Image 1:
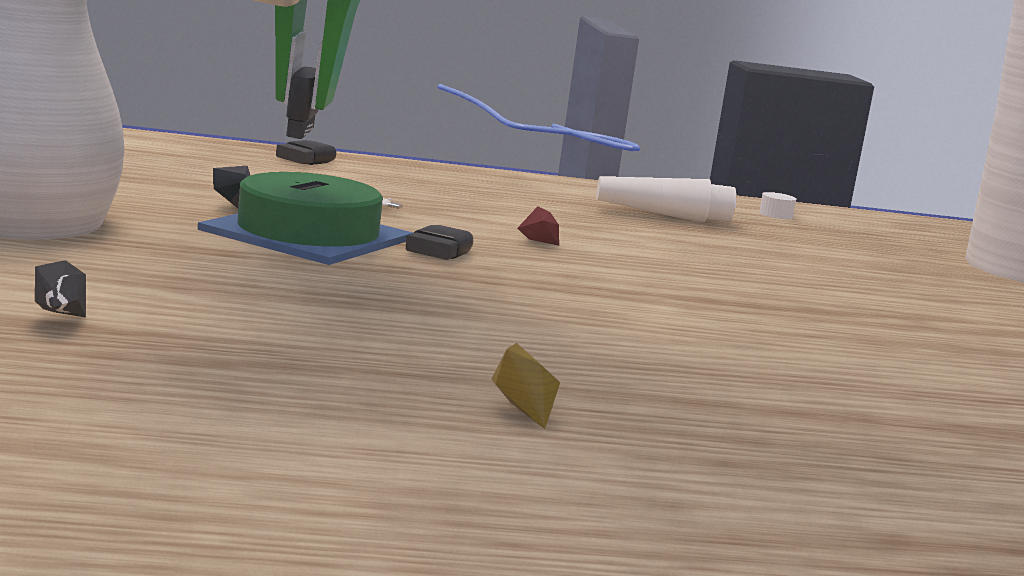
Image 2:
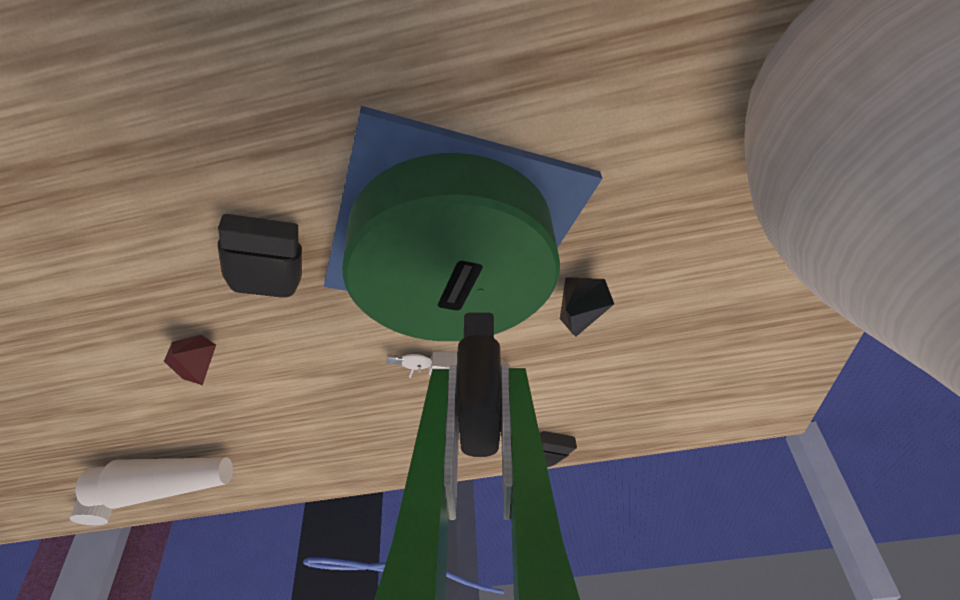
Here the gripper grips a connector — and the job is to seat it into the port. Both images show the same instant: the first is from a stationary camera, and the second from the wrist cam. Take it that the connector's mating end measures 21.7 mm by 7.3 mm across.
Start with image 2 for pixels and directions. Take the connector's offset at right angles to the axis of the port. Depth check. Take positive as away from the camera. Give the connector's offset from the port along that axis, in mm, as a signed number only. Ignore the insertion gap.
-7
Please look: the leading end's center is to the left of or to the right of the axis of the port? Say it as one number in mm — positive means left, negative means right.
-5
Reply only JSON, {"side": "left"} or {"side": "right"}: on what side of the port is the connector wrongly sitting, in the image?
{"side": "right"}
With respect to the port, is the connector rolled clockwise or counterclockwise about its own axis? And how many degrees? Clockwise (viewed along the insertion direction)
Counterclockwise, 20.7°
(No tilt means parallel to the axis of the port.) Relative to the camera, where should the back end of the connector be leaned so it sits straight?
Away from the camera
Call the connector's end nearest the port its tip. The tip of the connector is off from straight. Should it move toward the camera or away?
toward
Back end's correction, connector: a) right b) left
a
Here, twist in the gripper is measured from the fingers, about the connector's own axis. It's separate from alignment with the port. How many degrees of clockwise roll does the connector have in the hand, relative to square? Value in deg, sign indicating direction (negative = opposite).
0.0
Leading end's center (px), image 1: (300, 132)
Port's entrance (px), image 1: (309, 185)
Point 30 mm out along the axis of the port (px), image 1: (315, 119)
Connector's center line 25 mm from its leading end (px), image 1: (307, 76)
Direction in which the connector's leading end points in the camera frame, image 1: [-0.18, 0.92, 0.36]
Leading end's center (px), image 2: (479, 340)
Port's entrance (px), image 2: (459, 286)
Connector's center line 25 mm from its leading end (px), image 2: (479, 425)
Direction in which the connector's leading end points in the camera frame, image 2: [0.00, -0.71, 0.70]
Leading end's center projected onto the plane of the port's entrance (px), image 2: (474, 269)
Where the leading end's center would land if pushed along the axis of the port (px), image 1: (295, 186)
